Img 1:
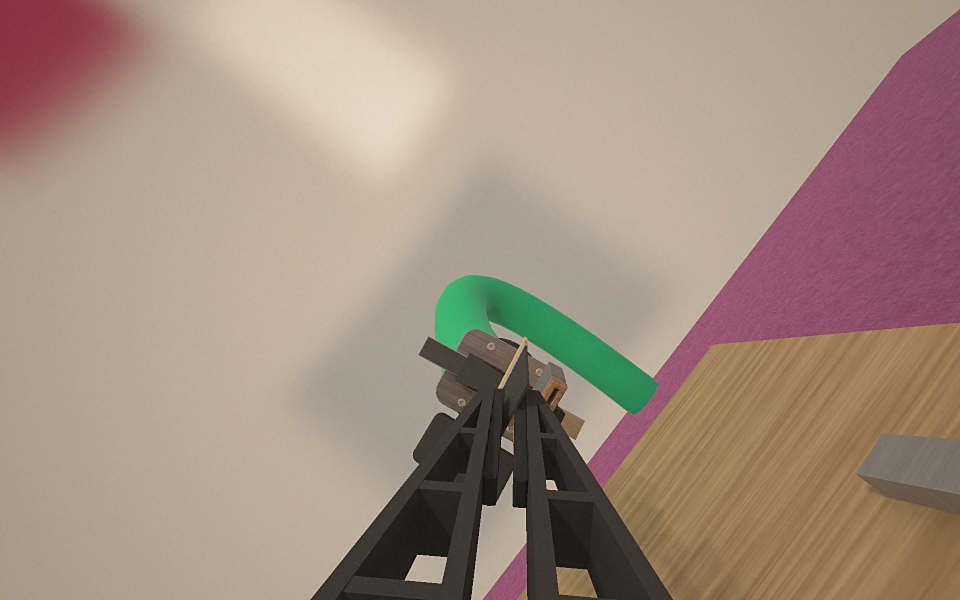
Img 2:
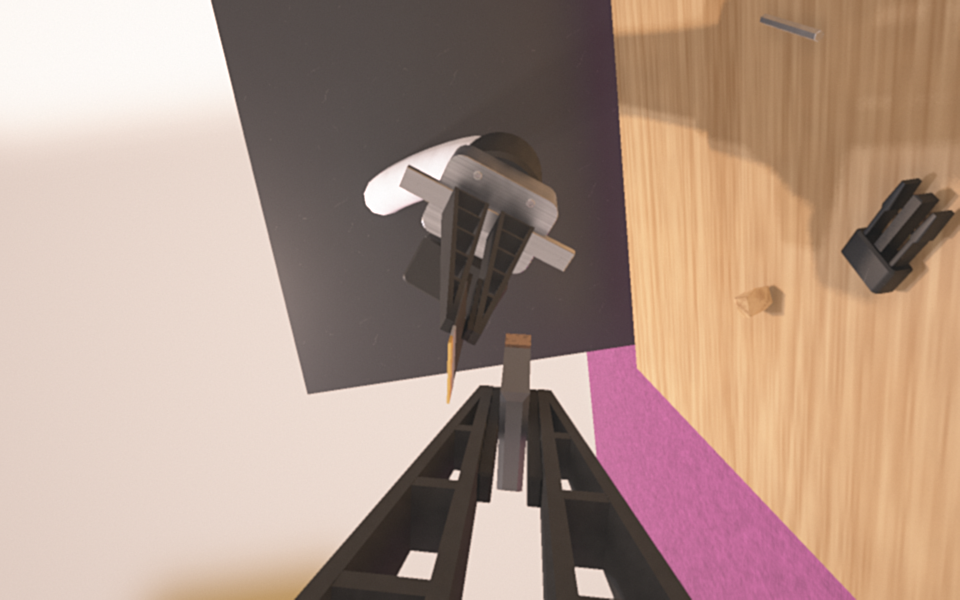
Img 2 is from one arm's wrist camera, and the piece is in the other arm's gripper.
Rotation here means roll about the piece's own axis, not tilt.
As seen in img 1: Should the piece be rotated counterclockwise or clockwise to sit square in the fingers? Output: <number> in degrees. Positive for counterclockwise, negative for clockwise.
24
